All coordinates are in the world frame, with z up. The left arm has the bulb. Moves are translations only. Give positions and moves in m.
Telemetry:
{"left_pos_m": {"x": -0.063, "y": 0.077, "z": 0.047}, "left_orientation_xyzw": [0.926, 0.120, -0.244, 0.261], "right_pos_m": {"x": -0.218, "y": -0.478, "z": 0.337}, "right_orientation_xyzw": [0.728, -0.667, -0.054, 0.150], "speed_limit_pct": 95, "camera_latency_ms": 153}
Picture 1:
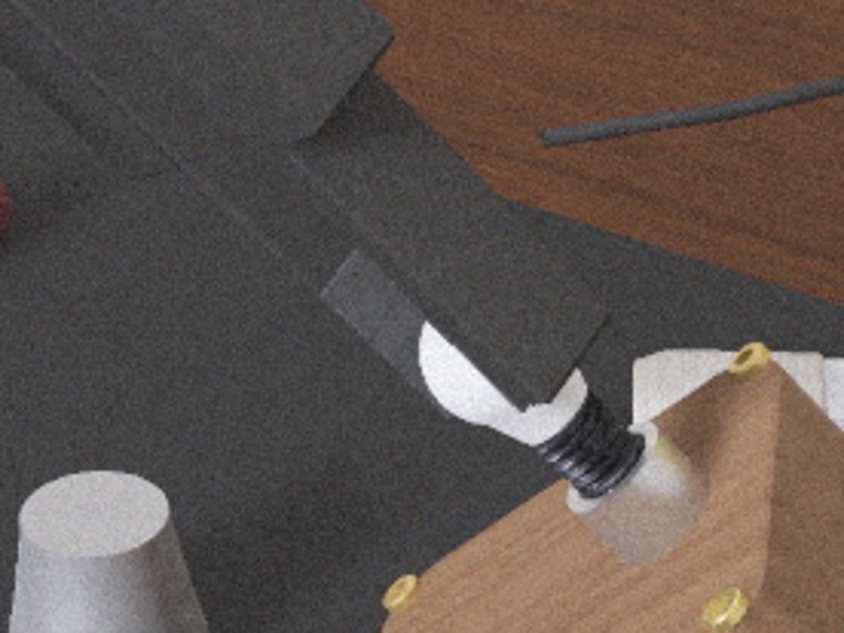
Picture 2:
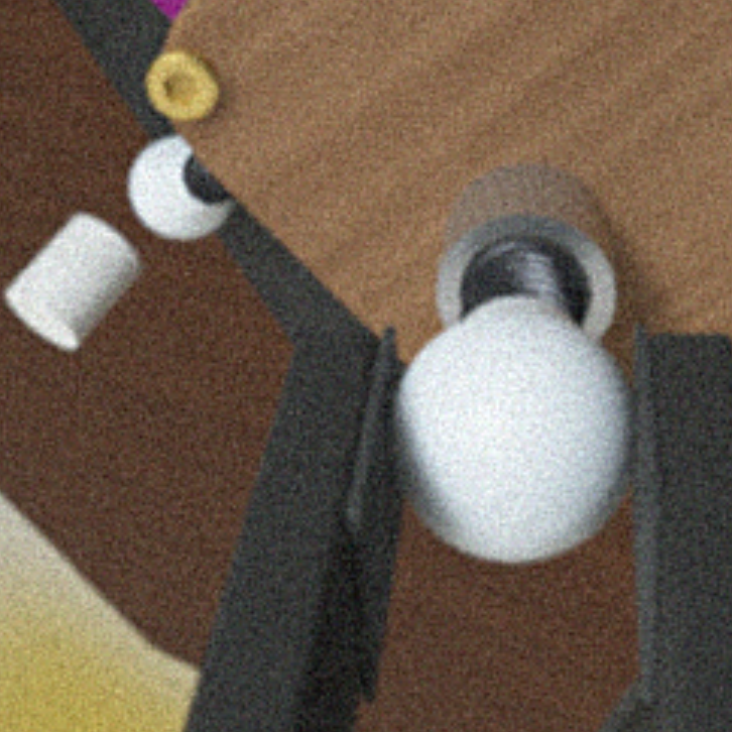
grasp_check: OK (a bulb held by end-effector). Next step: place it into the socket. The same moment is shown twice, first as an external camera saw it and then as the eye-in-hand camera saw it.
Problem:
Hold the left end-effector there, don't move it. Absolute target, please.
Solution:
{"x": -0.063, "y": 0.077, "z": 0.047}
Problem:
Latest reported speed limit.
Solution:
95%
